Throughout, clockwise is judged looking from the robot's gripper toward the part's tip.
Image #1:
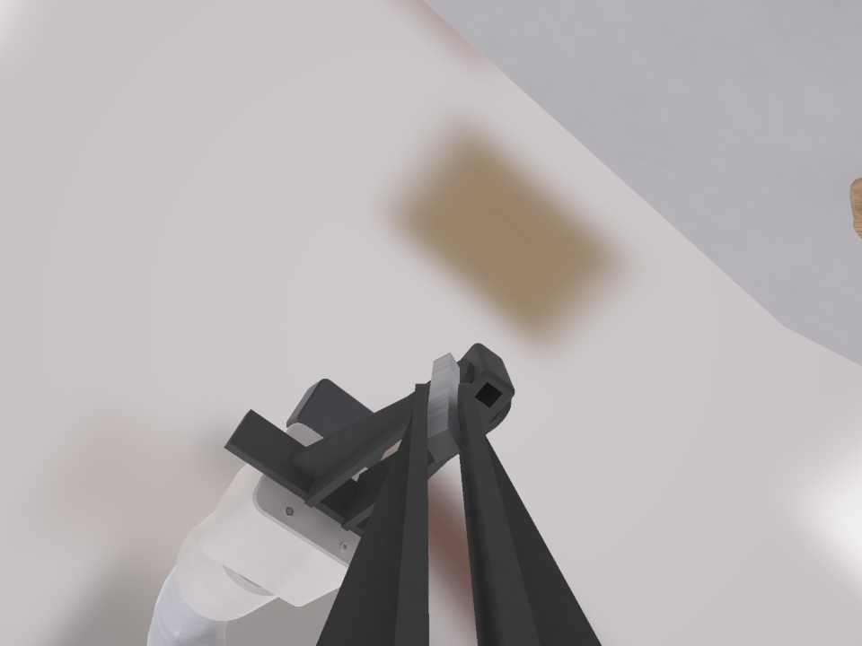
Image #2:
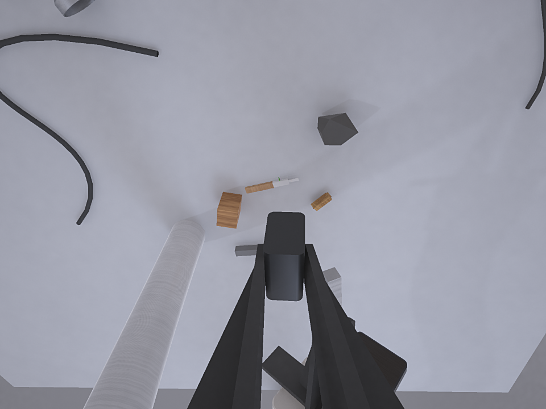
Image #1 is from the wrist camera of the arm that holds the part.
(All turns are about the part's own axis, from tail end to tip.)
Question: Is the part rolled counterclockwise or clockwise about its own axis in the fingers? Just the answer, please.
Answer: counterclockwise
